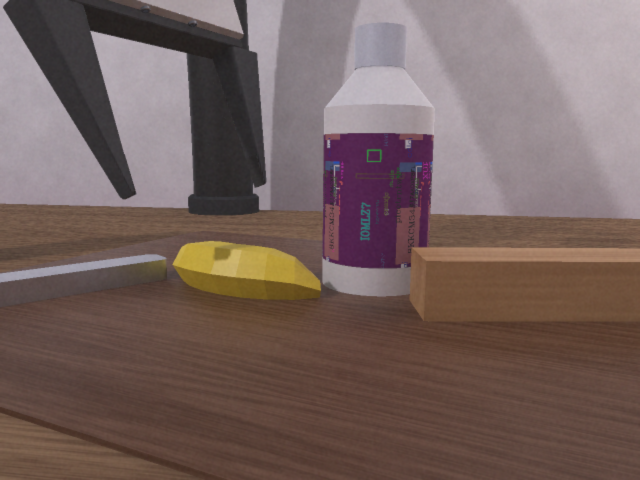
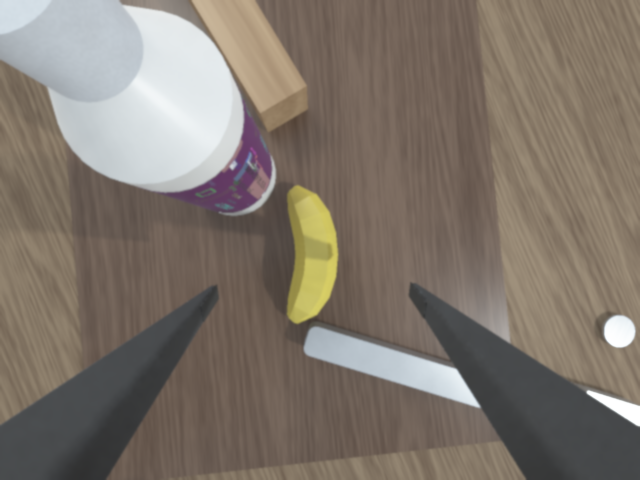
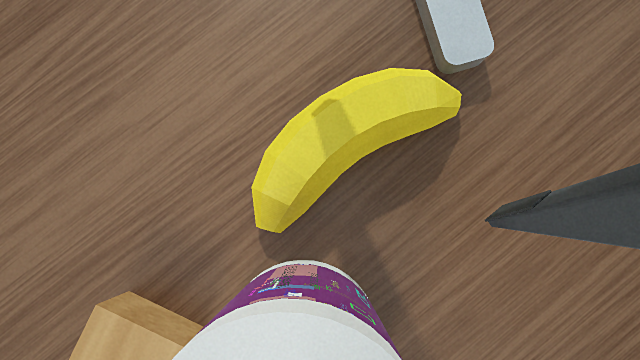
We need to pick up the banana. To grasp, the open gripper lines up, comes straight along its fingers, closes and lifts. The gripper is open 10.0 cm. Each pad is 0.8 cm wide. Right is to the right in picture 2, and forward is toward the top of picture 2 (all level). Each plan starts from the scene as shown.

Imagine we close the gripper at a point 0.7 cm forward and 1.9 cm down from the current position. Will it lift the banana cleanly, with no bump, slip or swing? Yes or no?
No

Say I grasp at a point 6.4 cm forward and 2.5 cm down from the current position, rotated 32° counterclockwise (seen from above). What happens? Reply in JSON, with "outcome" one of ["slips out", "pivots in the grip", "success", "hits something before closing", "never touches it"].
{"outcome": "never touches it"}

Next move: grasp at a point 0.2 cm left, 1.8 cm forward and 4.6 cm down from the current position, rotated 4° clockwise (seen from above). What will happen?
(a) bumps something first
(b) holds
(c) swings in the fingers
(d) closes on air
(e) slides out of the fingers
b

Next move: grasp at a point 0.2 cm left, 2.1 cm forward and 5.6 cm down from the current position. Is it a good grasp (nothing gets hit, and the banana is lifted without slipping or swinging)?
No.

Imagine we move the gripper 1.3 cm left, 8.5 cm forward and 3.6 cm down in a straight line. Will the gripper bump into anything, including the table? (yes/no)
yes

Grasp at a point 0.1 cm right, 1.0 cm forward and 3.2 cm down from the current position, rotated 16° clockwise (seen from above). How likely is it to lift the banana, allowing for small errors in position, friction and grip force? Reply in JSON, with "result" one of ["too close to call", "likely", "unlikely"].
{"result": "too close to call"}
